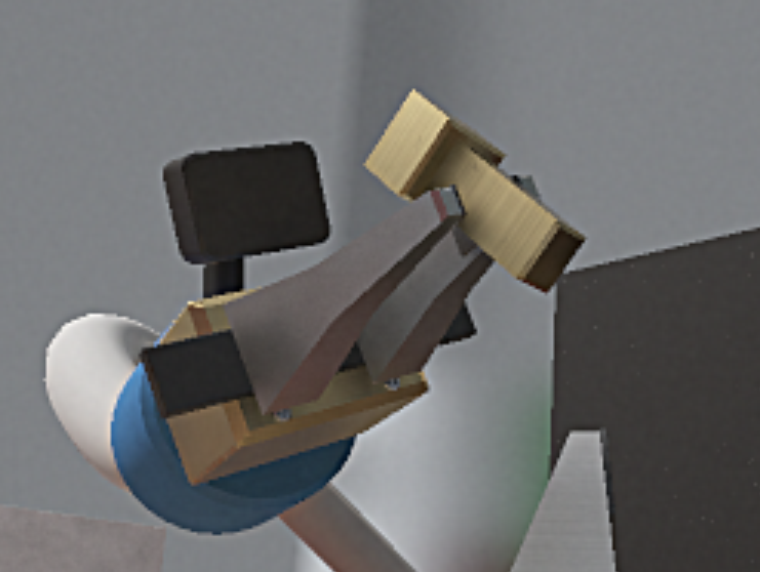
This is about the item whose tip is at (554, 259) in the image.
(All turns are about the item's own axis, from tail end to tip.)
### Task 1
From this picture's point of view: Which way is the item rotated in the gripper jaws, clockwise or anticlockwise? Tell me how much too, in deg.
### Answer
31° clockwise
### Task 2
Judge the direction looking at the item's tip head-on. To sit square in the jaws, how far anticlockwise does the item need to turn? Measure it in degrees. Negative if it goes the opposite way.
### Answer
31
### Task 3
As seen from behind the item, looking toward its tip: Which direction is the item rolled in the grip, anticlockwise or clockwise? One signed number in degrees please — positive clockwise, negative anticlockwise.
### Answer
-31
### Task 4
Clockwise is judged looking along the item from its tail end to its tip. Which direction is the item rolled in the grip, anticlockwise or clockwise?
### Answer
Anticlockwise
